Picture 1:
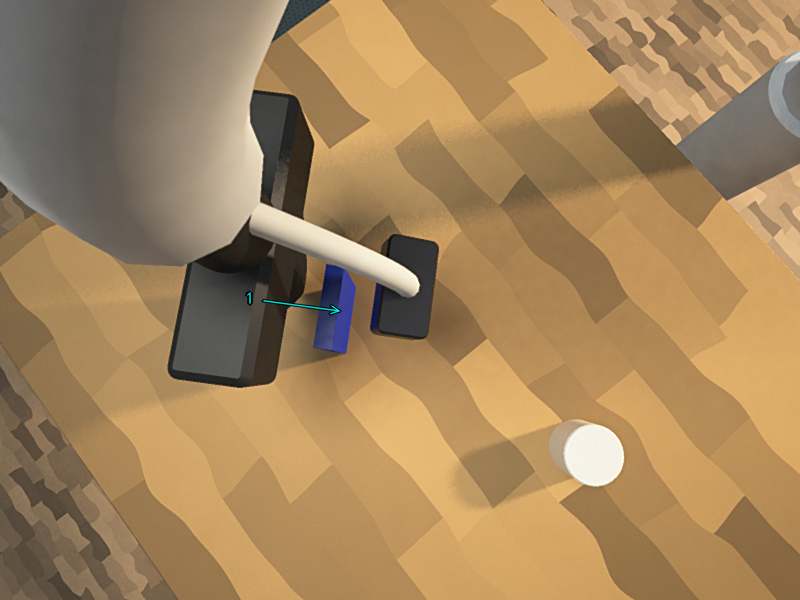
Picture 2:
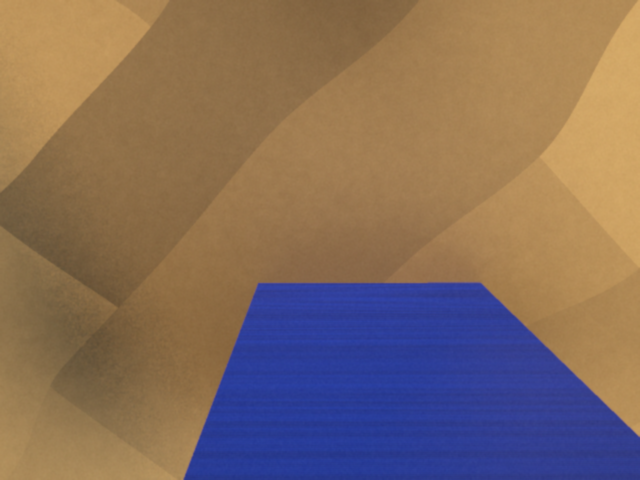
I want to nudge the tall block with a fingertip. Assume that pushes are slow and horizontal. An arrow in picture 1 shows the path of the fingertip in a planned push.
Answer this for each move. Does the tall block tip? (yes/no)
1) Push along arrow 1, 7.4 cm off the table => yes
